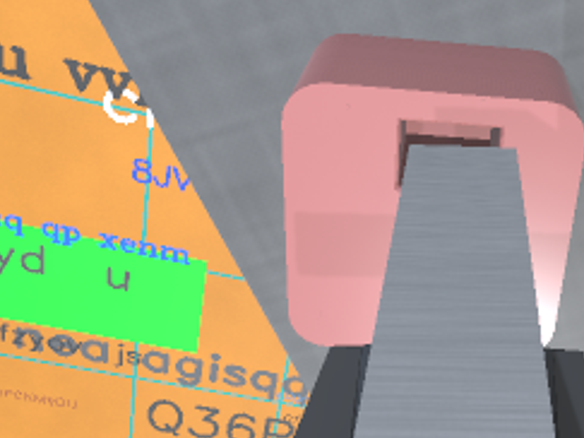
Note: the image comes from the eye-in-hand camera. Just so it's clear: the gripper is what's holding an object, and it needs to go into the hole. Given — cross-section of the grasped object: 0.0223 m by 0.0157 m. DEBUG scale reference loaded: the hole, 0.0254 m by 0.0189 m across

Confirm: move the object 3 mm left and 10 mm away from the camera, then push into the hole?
Not yet. Swing the object's rear end 2.3° away from the camera, pivoting on its leading end. Turn it 3.2° clockwise, as seen from its rear end. Then make that move, and push it straight in.

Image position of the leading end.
(462, 180)

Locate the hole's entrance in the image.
(448, 159)

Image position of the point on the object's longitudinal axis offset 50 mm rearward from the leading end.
(458, 311)

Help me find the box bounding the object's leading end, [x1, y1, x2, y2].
[409, 144, 516, 215]

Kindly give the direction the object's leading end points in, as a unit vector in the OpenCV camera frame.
[-0.03, -0.46, 0.89]

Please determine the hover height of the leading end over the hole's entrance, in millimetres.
33 mm

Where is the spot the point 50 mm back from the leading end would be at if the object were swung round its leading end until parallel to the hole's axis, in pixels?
(462, 322)

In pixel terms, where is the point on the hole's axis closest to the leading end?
(446, 222)

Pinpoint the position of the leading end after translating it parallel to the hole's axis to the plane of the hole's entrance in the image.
(462, 121)

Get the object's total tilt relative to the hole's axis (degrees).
2.5°
